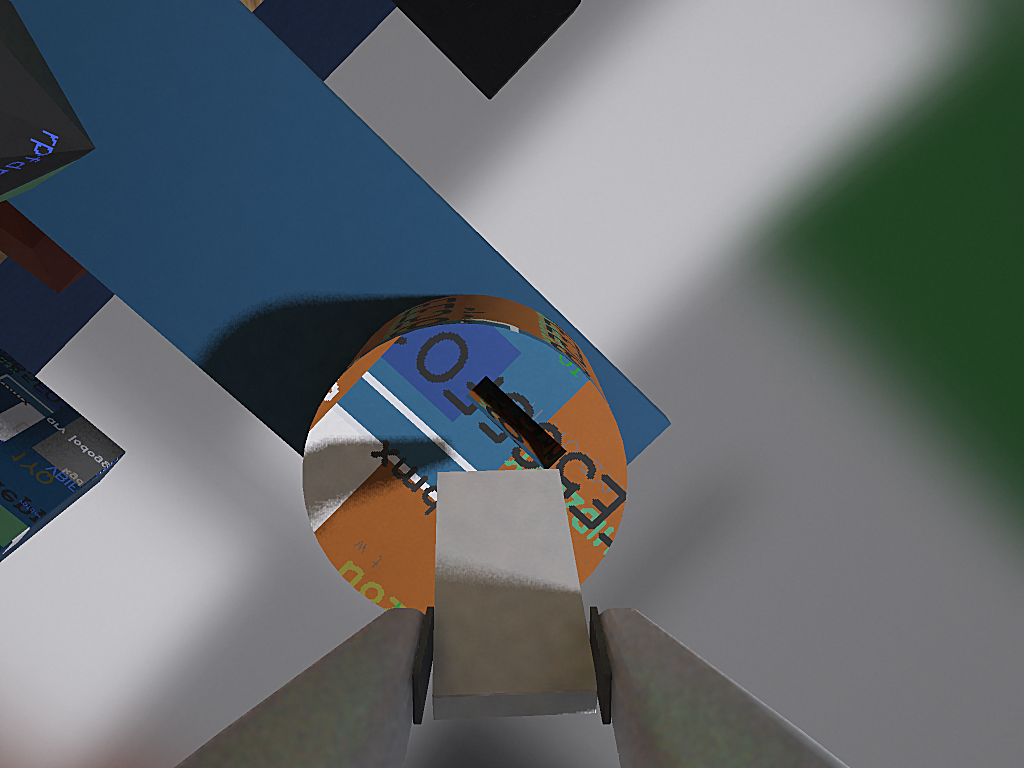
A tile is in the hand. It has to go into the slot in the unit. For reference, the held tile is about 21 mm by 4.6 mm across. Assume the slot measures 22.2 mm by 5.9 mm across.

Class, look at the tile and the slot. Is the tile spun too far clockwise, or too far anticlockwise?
anticlockwise

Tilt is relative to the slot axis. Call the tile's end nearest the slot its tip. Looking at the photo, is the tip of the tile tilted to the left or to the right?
To the left.

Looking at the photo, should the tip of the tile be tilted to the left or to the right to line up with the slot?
To the right.

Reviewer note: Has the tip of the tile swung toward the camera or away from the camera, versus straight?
The tip has swung 17° toward the camera.

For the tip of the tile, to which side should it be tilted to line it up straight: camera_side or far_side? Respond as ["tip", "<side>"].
["tip", "far_side"]

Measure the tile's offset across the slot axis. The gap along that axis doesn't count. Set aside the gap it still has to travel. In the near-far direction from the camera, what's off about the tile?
It's too far from the camera.

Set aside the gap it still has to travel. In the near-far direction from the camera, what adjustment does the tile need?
Move it nearer the camera.

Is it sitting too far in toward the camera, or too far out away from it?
Too far out away from it

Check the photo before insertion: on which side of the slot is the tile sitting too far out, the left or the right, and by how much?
The left, 3.6 mm
